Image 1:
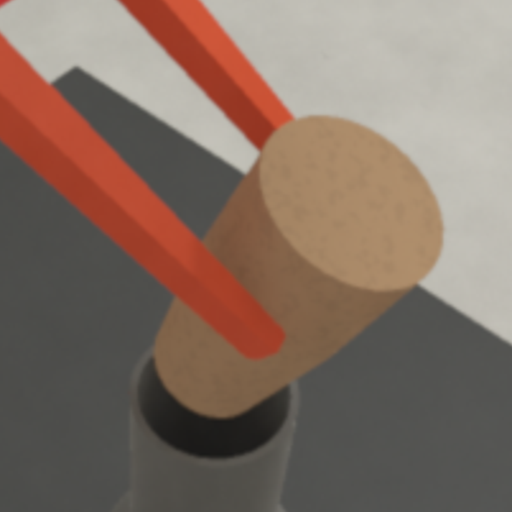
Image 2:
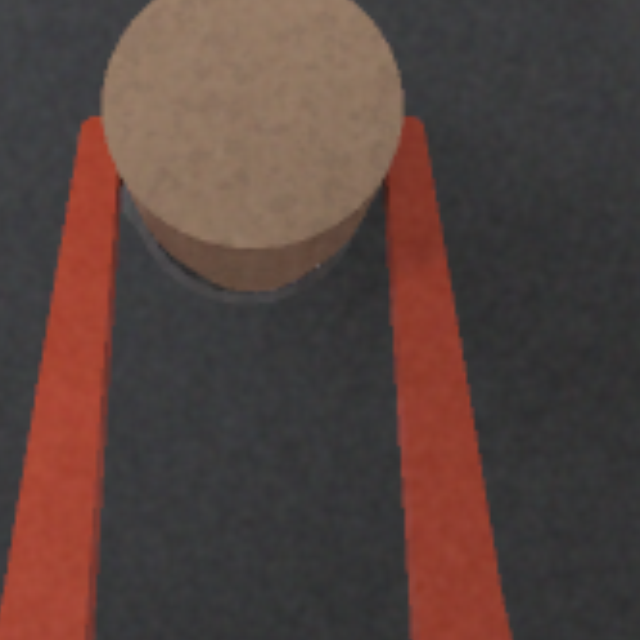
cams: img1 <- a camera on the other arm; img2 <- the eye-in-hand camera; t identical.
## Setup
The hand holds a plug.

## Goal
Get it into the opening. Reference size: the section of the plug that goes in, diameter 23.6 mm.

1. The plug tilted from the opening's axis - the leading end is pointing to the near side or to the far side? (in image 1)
far side
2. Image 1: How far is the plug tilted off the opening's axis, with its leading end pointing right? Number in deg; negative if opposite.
-21
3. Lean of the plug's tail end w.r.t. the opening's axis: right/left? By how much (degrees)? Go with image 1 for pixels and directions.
right, 21°
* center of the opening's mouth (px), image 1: [214, 392]
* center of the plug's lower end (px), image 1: [210, 362]
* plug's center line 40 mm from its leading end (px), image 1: [340, 214]
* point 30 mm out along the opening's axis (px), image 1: [225, 269]
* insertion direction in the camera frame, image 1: [0.00, 0.57, 0.82]
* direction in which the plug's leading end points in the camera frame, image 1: [-0.35, 0.45, 0.82]
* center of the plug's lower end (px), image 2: [252, 213]
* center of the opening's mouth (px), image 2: [248, 194]
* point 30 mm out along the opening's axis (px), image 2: [263, 237]
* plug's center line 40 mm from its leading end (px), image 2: [252, 113]
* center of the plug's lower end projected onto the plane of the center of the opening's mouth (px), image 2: [249, 203]
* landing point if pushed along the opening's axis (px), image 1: [207, 390]
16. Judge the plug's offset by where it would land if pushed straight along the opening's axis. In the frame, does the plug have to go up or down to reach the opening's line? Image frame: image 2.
It has to go up in the frame.
